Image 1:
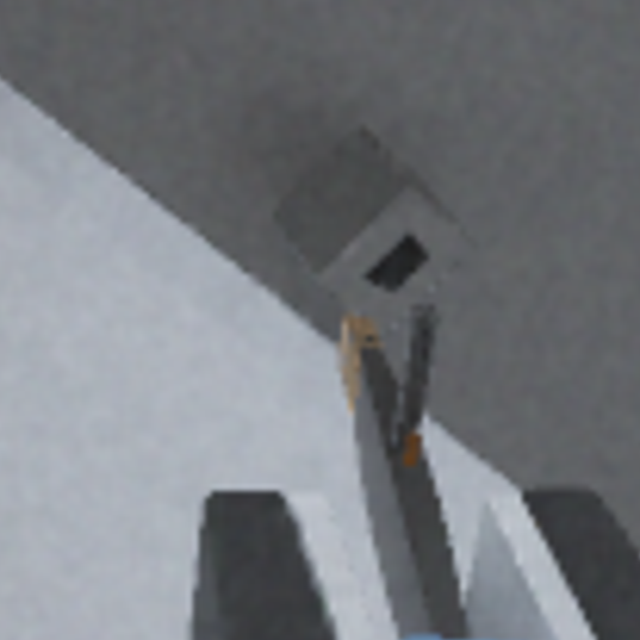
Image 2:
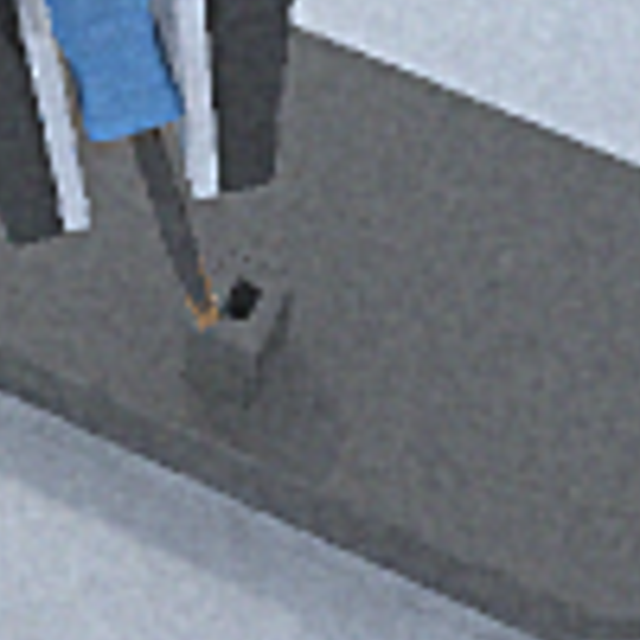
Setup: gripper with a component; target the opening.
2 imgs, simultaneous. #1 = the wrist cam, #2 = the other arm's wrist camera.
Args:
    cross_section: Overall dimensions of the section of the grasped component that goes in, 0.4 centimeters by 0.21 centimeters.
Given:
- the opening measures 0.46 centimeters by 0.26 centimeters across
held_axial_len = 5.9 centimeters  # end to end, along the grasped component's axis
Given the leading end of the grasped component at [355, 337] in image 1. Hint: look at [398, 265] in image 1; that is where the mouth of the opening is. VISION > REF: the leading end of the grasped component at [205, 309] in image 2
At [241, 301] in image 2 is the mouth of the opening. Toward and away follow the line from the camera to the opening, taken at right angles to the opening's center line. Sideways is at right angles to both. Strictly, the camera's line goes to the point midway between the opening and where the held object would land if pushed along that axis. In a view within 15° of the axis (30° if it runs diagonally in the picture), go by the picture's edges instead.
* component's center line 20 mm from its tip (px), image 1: [395, 483]
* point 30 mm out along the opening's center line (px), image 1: [559, 481]
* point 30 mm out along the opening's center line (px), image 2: [257, 141]
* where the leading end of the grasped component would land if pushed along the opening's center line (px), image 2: [203, 335]
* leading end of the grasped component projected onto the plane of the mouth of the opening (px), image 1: [332, 301]
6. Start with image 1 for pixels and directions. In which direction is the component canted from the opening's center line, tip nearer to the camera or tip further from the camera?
further
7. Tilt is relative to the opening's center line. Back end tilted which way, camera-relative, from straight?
Toward the camera.
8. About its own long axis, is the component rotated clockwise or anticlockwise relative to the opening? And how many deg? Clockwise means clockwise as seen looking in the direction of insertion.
Hard to tell from this view: somewhere between 12.0 degrees anticlockwise and 44.0 degrees anticlockwise. A closer look or another angle would help.
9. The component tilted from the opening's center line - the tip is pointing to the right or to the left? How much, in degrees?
8.2 degrees right
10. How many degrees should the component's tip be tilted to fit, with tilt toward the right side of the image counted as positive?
-8.2°
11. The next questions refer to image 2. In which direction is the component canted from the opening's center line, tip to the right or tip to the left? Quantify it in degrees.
10.0 degrees right
